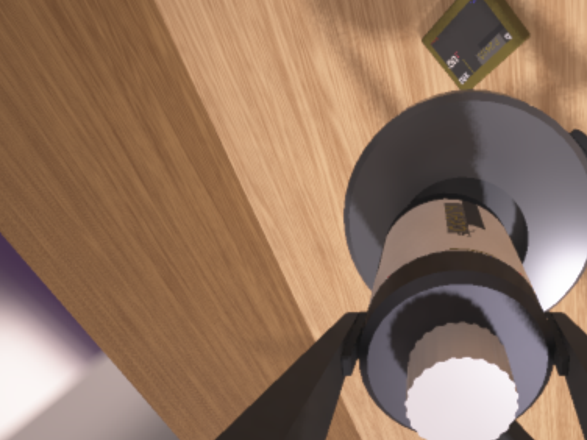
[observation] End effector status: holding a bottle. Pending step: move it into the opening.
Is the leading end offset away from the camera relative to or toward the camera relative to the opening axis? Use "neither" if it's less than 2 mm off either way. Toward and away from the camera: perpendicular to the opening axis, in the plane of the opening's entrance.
neither
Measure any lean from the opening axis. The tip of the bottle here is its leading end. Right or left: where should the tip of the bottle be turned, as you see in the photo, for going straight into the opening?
right
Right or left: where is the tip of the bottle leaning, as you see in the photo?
left
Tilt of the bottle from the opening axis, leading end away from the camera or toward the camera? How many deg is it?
0 deg
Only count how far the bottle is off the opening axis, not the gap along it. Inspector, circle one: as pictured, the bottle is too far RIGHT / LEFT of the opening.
Left
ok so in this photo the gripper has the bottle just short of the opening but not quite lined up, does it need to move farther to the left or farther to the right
farther to the right
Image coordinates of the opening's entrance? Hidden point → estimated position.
[462, 242]
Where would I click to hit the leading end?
[446, 252]
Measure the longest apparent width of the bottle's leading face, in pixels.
112
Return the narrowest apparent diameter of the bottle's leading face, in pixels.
104
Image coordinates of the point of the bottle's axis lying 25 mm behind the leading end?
[450, 285]
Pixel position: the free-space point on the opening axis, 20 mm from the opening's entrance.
[463, 265]
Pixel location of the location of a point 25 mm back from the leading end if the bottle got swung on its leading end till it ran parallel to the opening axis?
[445, 285]
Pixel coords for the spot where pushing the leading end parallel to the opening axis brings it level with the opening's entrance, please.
[447, 243]
